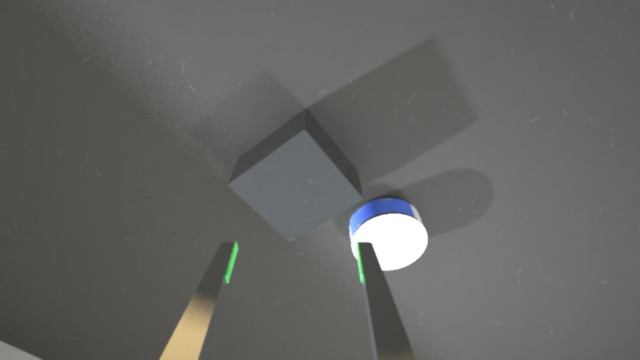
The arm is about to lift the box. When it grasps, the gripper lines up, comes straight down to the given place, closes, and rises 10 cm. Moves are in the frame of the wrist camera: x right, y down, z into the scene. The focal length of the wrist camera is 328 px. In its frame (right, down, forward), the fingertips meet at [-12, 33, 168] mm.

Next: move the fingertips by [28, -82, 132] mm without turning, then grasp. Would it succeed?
No.

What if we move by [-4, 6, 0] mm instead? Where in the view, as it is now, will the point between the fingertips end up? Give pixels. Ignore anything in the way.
[289, 256]

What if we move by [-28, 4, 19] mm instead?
[251, 245]

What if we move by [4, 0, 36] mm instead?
[307, 233]

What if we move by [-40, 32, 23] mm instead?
[230, 292]
